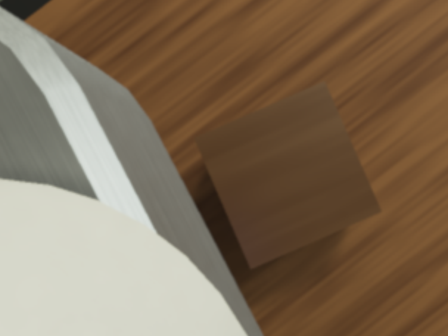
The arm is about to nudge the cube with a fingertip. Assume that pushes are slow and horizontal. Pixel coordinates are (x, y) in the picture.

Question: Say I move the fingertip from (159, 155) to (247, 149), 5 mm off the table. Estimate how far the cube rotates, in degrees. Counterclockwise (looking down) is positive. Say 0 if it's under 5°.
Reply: -16
